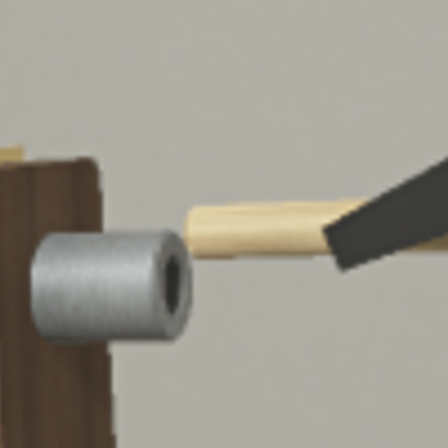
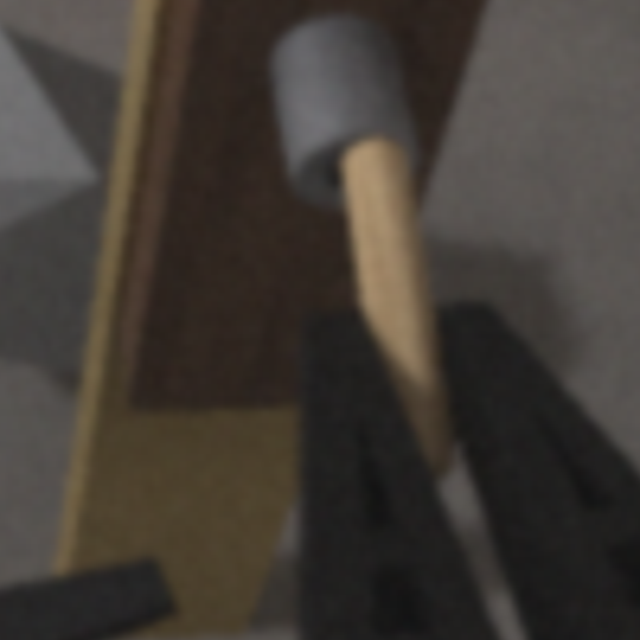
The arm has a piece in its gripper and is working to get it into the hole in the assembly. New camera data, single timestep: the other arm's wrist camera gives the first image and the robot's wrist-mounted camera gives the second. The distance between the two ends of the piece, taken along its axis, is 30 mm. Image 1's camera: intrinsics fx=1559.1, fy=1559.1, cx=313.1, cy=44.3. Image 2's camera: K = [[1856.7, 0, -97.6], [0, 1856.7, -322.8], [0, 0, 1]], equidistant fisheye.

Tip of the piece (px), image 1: [190, 233]
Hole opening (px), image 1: [174, 285]
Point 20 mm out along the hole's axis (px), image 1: [375, 279]
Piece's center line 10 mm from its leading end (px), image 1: [288, 229]
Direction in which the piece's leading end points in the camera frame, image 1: [-0.95, 0.07, 0.31]
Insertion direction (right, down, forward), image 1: [-0.96, 0.07, 0.27]
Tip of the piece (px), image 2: [373, 153]
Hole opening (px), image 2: [356, 172]
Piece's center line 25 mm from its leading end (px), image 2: [414, 422]
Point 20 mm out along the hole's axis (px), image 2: [396, 377]
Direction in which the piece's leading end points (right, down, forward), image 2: [0.04, -0.60, 0.80]
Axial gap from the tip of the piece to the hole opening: 2 mm
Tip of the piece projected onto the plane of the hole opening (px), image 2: [369, 135]
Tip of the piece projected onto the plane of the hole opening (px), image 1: [173, 233]

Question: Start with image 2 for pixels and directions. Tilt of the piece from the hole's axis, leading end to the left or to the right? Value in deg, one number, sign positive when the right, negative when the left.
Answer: +2

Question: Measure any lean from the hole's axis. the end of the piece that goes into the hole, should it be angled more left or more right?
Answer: left

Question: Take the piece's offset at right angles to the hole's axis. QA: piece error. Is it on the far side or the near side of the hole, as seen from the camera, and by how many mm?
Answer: Near side, 5 mm

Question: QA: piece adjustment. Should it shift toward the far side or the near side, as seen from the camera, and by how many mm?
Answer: Far side, 5 mm
